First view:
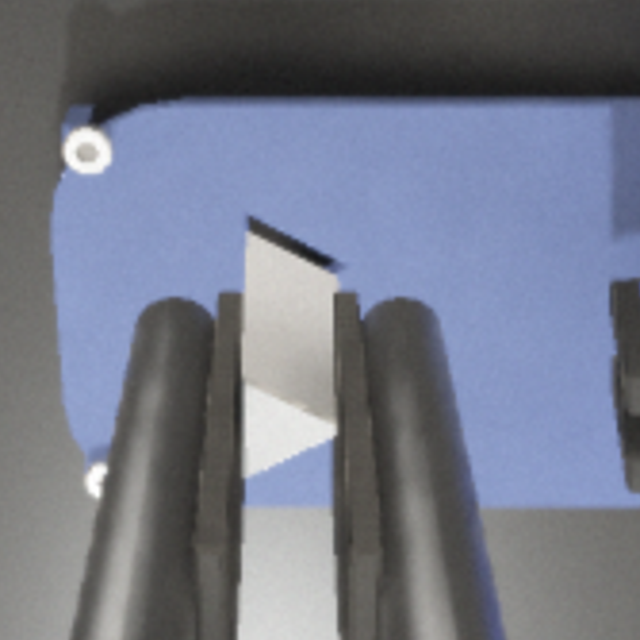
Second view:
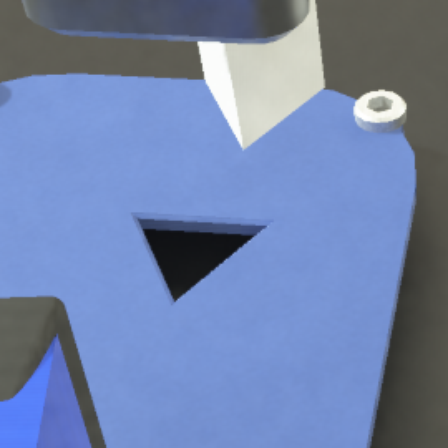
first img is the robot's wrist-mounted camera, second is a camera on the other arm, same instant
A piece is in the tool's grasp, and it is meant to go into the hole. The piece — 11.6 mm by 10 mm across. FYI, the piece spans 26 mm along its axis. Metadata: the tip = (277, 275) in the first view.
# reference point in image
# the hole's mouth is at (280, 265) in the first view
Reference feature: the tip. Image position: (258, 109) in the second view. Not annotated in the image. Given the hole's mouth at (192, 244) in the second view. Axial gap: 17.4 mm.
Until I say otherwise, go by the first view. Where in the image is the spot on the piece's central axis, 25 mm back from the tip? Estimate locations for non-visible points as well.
(278, 423)

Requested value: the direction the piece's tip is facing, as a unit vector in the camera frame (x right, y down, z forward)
[-0.01, -0.33, 0.94]

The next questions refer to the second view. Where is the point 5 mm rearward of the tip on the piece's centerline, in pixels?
(251, 63)

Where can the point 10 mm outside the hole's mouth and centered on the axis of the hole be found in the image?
(174, 168)

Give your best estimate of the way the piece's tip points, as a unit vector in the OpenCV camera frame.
[0.01, 0.63, 0.78]

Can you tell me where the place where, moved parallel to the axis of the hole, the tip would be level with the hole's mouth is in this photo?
(281, 248)

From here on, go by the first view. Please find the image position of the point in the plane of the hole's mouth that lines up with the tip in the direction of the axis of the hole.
(278, 199)

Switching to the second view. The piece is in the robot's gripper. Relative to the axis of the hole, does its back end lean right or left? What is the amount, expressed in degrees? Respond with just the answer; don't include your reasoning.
0 degrees

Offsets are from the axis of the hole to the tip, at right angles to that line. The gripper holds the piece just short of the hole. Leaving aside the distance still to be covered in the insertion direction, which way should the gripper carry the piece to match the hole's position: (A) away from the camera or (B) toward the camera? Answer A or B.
A

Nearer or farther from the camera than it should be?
nearer
